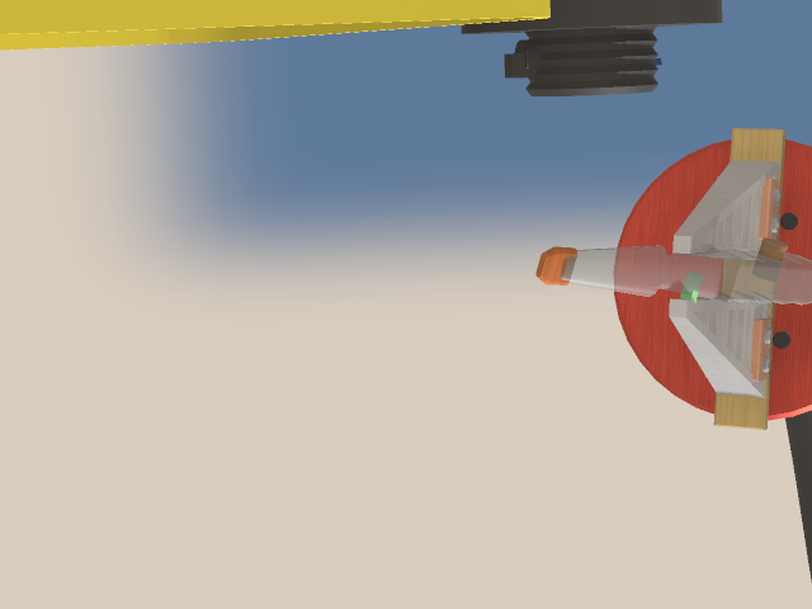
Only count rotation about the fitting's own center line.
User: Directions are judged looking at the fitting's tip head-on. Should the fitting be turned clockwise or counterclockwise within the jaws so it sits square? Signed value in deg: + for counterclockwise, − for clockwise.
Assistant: 18

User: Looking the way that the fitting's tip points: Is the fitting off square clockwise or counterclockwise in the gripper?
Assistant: Counterclockwise

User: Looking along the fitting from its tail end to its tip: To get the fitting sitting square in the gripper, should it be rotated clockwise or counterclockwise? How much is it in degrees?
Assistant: Clockwise, 18°
